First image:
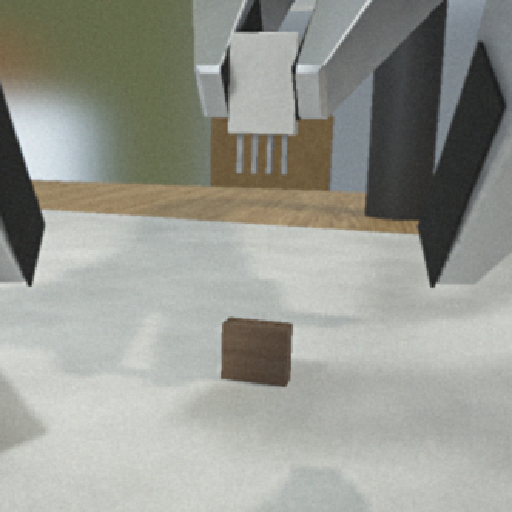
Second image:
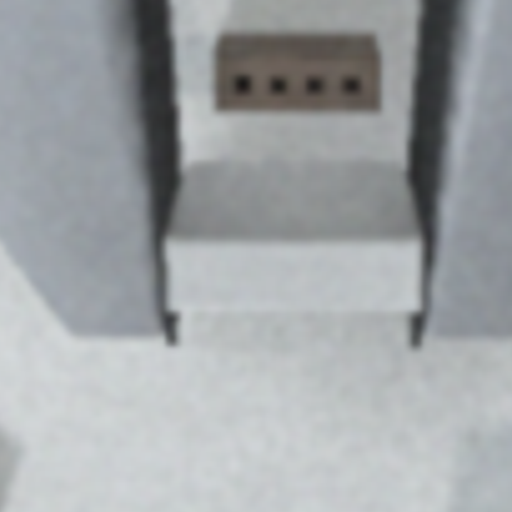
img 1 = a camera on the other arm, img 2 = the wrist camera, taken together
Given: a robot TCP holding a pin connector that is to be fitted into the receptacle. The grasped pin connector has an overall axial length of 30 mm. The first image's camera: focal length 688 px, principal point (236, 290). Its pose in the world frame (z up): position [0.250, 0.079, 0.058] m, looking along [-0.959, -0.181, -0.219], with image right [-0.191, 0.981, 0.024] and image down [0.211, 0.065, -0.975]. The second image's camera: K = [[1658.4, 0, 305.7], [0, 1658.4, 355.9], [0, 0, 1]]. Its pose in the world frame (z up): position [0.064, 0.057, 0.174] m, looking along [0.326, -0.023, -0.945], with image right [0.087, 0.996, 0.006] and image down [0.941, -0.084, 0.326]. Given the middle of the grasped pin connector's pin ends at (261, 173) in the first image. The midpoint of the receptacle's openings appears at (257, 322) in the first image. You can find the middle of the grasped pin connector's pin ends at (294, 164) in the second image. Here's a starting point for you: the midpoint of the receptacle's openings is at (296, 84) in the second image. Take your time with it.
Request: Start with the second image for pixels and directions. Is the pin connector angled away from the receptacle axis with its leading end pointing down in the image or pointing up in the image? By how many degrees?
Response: 0°

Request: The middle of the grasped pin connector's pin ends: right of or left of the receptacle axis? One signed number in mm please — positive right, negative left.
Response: 0

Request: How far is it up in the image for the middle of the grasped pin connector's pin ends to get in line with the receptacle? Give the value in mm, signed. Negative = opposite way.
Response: 0
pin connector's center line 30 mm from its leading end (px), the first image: (265, 35)
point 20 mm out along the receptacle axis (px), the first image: (260, 240)
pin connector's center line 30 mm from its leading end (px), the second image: (294, 274)
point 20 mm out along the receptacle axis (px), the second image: (297, 125)
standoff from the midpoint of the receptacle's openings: 35 mm
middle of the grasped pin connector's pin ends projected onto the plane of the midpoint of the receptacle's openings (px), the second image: (295, 84)
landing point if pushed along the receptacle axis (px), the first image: (256, 322)
